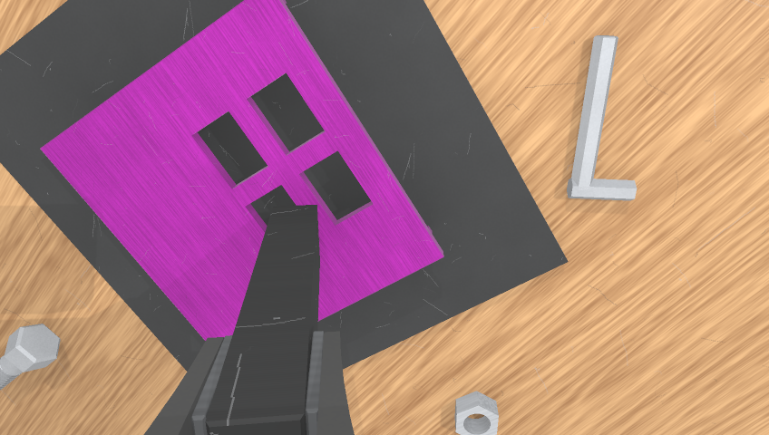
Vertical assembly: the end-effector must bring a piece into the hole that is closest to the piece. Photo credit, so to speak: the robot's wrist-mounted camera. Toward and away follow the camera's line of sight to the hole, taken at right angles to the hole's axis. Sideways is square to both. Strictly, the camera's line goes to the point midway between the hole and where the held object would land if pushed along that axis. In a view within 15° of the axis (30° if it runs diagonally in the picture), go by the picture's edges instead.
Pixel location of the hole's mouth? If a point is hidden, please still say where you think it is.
(281, 221)

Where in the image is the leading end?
(297, 233)

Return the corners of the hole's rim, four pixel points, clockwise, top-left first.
(244, 206), (281, 184), (317, 235), (281, 255)

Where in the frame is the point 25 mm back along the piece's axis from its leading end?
(293, 261)

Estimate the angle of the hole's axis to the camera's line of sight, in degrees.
27.4

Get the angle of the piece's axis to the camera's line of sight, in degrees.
20.8

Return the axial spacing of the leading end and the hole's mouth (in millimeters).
4.7

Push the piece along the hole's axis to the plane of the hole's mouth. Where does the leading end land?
(300, 228)

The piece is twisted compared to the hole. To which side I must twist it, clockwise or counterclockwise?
Counterclockwise

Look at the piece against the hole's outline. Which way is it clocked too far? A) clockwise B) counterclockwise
A

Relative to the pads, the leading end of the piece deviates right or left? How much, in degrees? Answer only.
1.2 deg left

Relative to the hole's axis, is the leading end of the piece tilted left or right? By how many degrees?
6.6 deg left

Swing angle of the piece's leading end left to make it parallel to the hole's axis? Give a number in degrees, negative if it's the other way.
-6.6

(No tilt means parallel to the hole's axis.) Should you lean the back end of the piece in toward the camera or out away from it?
away

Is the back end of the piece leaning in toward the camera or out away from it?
toward
